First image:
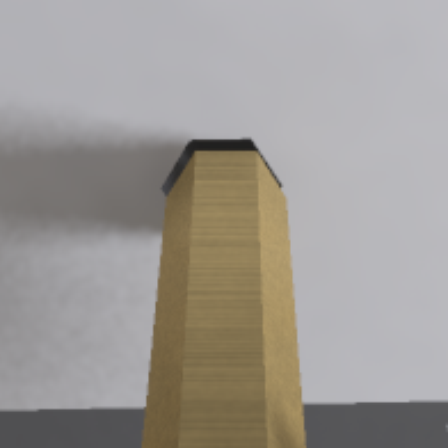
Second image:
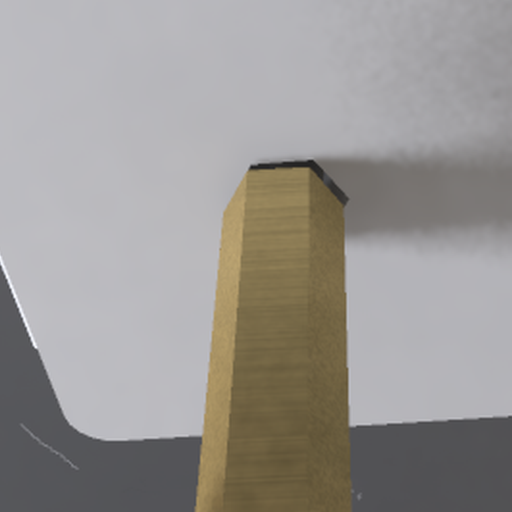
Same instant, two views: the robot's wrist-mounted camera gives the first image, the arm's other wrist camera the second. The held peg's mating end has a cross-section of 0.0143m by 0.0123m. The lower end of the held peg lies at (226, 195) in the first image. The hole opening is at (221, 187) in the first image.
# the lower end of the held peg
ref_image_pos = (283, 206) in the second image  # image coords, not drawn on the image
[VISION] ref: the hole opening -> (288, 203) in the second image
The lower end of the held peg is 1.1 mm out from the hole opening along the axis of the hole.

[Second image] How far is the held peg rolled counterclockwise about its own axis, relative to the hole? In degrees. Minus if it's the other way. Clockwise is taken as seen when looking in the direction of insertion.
-1

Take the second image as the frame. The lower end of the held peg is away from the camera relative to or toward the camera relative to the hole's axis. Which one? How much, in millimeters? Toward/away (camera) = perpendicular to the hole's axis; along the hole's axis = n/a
toward, 0.5 mm

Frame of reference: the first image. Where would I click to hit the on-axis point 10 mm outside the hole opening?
(221, 230)

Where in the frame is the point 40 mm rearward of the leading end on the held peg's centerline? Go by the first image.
(224, 411)

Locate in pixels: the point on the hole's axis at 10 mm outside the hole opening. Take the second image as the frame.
(286, 261)

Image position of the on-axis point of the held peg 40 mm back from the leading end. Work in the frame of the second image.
(273, 490)

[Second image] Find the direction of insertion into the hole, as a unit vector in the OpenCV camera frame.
[-0.01, -0.68, 0.73]

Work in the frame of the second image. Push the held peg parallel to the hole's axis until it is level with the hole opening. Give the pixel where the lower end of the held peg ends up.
(283, 200)

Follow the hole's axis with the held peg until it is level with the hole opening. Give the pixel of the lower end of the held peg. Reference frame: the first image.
(226, 191)
